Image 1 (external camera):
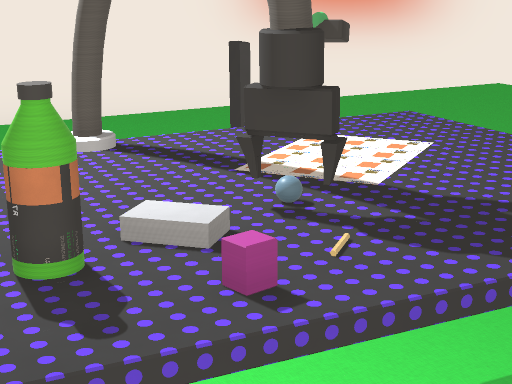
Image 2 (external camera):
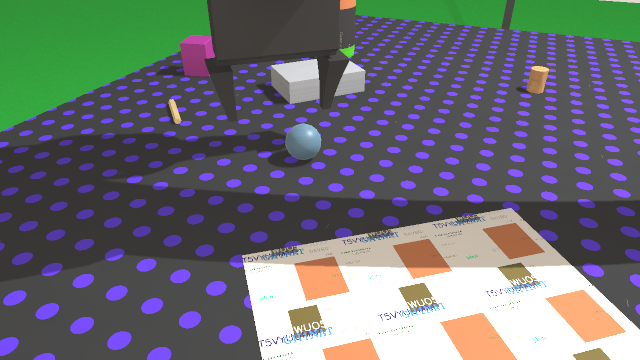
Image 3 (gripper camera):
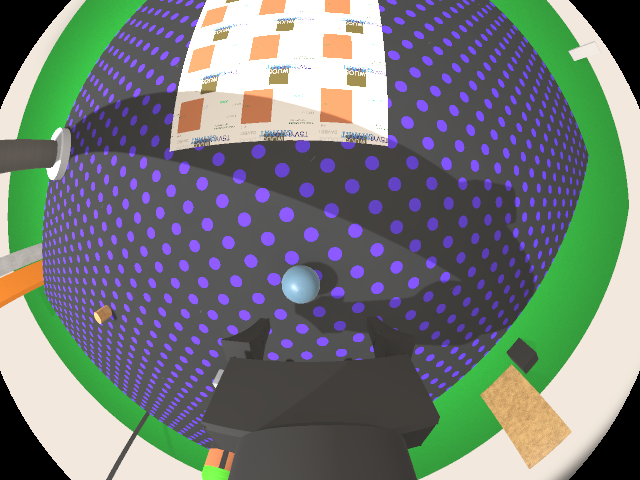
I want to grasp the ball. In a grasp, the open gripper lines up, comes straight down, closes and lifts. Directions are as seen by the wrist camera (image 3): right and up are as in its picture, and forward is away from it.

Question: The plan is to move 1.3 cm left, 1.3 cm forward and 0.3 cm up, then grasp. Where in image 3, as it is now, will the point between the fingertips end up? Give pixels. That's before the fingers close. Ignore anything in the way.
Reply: [304, 315]

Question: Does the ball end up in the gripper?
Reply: No.

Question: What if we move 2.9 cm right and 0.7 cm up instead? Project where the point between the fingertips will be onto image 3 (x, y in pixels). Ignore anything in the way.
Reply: [354, 315]

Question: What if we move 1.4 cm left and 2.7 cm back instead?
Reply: [298, 337]

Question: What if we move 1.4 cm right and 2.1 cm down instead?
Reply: [335, 346]

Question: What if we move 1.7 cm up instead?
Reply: [318, 304]

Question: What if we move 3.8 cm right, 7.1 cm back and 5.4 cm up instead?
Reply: [397, 270]

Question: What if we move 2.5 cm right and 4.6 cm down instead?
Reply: [346, 368]

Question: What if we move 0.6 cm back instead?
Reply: [318, 326]
